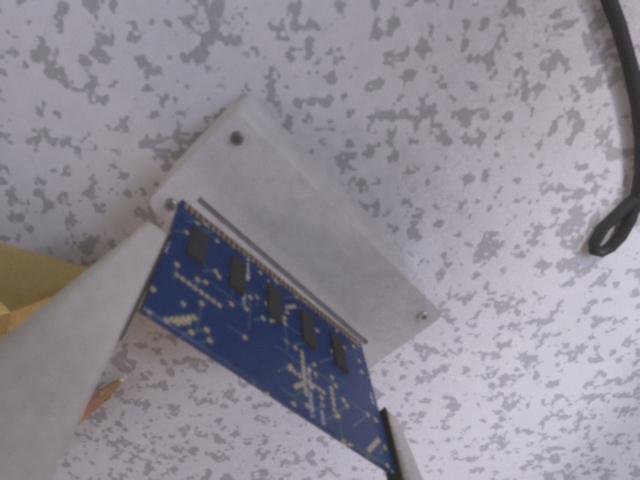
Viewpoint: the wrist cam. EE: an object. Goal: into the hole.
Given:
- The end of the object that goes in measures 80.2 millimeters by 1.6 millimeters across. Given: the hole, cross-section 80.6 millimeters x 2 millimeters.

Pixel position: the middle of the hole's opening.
[290, 277]
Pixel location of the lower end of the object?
[279, 279]
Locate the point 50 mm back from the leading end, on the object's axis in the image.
[285, 402]
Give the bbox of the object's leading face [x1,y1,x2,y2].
[183, 202, 357, 341]
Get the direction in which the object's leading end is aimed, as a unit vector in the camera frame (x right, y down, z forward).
[-0.09, -0.49, 0.87]
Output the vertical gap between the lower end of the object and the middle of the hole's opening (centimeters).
0.64 cm
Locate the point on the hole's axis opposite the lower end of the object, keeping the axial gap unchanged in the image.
[290, 287]
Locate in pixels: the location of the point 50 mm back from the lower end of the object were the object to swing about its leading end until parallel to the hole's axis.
[276, 396]
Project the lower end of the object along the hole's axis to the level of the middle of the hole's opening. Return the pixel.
[279, 269]
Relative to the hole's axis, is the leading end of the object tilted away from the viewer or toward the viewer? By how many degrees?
Toward, 2°
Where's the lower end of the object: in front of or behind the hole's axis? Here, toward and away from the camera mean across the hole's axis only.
In front
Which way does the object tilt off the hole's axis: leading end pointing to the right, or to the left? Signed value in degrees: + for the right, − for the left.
-3
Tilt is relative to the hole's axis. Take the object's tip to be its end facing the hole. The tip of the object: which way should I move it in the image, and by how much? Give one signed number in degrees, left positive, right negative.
-3°
